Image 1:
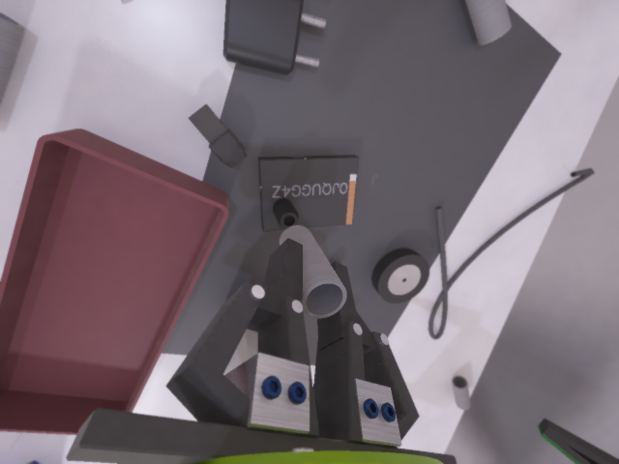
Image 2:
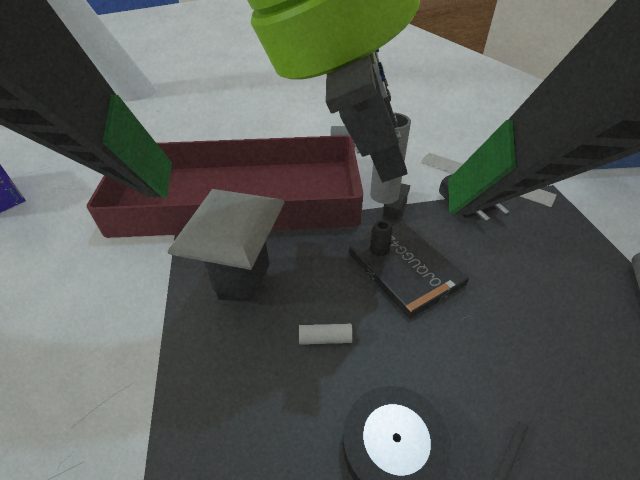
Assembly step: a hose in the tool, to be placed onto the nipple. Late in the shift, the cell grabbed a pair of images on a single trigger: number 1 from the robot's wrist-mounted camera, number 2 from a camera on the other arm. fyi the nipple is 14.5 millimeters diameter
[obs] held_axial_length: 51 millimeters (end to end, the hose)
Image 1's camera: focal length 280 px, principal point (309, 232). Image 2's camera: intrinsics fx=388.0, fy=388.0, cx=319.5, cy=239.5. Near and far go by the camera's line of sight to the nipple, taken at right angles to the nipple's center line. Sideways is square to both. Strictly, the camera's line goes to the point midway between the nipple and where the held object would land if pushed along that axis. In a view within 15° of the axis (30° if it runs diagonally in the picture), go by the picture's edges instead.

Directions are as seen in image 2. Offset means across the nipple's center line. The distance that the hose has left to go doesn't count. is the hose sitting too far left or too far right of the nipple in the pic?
too far left

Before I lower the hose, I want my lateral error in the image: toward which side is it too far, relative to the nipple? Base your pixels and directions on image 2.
The left.

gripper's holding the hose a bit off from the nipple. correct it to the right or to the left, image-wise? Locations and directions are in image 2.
to the right
